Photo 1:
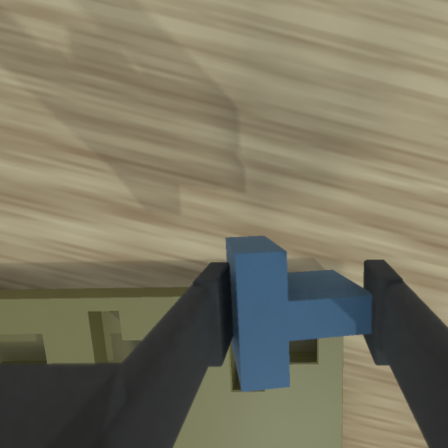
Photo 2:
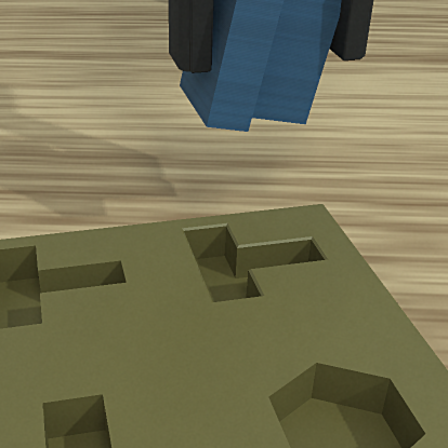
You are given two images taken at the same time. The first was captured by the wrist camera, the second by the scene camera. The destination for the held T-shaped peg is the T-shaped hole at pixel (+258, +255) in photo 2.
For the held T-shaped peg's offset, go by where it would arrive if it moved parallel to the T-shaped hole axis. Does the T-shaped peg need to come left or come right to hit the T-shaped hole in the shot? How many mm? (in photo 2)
Right, 6.6 mm
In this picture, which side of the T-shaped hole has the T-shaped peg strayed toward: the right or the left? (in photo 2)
It has strayed toward the left.
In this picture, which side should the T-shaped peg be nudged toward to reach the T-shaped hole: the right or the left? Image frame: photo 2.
It should be nudged toward the right.
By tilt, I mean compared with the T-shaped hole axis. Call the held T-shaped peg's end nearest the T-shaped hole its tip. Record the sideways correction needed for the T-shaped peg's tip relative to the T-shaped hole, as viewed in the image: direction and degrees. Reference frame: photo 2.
Right, 11°
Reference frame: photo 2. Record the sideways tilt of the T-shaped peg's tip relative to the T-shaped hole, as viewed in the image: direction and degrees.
Left, 11°
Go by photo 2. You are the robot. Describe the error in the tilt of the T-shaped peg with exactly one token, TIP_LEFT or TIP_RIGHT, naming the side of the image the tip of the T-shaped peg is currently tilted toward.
TIP_LEFT
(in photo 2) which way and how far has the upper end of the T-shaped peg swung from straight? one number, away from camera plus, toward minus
+6°
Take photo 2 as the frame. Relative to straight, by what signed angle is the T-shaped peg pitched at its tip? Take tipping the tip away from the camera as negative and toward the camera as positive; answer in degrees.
+6°
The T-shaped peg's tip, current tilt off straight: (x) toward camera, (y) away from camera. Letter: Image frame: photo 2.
x
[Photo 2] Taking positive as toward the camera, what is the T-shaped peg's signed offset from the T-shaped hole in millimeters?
-35.9 mm
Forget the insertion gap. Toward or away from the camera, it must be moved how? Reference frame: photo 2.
Toward the camera
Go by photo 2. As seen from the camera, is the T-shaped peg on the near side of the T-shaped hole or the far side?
far
